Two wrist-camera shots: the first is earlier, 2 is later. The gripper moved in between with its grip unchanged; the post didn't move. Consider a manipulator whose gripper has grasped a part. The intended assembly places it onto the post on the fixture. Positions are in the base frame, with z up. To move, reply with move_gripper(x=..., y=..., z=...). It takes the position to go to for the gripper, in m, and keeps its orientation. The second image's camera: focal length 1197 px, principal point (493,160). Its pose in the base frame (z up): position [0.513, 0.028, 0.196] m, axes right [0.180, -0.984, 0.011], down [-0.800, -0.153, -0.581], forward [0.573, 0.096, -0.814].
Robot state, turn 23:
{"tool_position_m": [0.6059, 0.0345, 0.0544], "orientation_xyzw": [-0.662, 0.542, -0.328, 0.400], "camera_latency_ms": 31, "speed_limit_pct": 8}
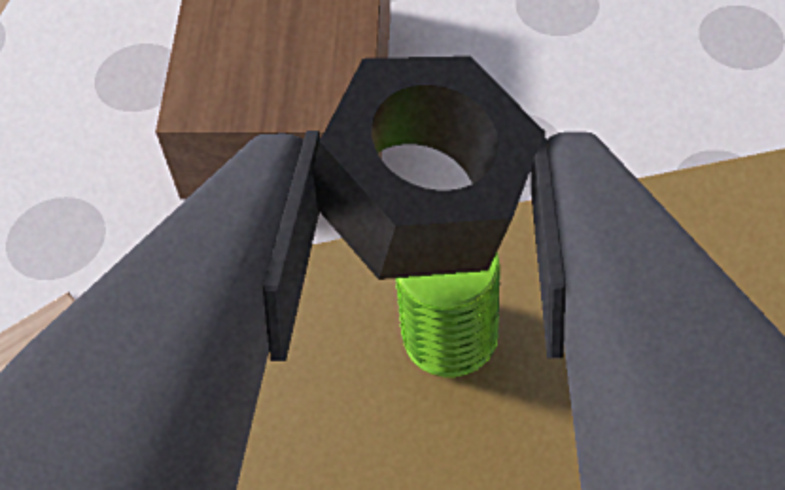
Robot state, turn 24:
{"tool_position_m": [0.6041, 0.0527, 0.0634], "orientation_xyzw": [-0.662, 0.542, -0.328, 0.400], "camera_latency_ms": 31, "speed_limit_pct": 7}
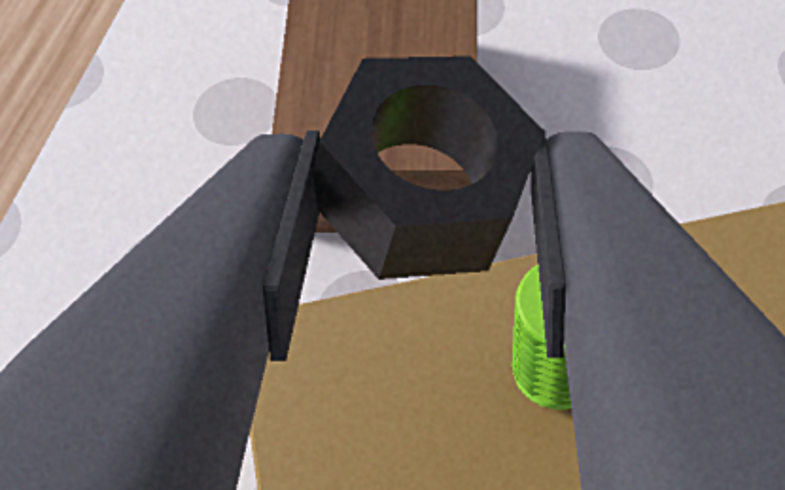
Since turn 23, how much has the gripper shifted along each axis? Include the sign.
[-0.0018, 0.0182, 0.0090]

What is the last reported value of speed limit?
7%
